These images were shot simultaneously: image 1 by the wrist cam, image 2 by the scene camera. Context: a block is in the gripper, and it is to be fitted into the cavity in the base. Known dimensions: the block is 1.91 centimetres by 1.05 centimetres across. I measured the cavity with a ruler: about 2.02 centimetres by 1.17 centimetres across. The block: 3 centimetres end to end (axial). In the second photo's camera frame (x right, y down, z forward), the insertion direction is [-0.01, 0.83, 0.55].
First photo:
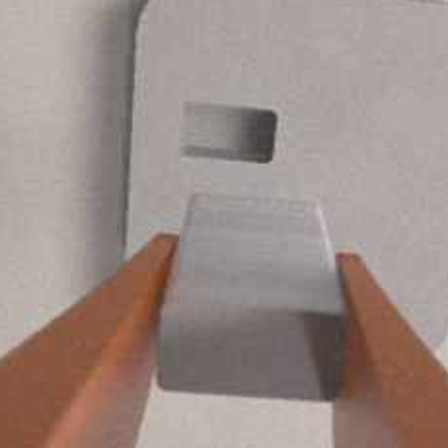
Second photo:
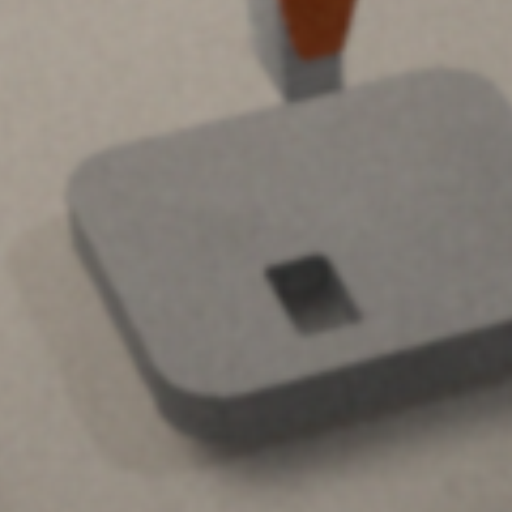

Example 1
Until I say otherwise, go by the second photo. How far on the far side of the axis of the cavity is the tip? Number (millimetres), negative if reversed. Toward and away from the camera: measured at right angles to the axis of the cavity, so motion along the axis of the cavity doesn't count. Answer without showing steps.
7.3

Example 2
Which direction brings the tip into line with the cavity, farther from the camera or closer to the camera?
Closer

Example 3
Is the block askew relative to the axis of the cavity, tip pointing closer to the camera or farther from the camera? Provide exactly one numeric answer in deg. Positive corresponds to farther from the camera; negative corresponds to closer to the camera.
-1.9

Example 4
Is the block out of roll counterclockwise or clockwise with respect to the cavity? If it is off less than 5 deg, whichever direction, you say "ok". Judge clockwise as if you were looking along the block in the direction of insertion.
ok

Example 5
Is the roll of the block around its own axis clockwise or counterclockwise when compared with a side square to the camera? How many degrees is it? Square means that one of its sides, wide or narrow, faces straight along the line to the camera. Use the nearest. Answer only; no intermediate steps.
Counterclockwise, 17.6 deg
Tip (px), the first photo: (252, 231)
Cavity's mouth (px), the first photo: (226, 133)
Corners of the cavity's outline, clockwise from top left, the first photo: (179, 100), (278, 110), (272, 164), (176, 154)
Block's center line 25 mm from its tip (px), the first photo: (251, 326)
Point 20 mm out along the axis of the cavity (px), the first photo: (217, 164)
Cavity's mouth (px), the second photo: (312, 294)
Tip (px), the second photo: (297, 67)
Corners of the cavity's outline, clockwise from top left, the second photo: (260, 268), (324, 251), (365, 320), (301, 338)
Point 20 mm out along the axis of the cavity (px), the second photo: (308, 202)
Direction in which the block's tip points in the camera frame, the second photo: [0.02, 0.85, 0.53]
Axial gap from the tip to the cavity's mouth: 42.8 mm
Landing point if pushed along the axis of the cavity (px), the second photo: (306, 267)
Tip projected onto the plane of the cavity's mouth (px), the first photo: (260, 143)

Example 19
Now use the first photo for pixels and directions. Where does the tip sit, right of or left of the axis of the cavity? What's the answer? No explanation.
Right

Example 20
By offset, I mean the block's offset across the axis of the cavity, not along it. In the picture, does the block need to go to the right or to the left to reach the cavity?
It needs to go to the left.
